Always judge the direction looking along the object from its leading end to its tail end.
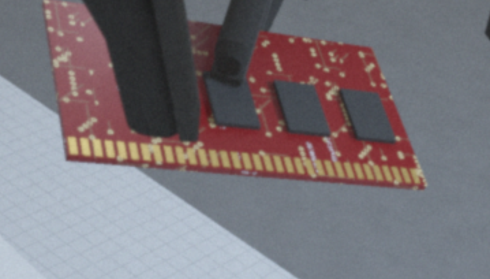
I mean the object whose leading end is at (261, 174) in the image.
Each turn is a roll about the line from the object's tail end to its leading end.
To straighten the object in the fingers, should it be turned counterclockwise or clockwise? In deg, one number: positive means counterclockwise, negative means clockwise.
+14
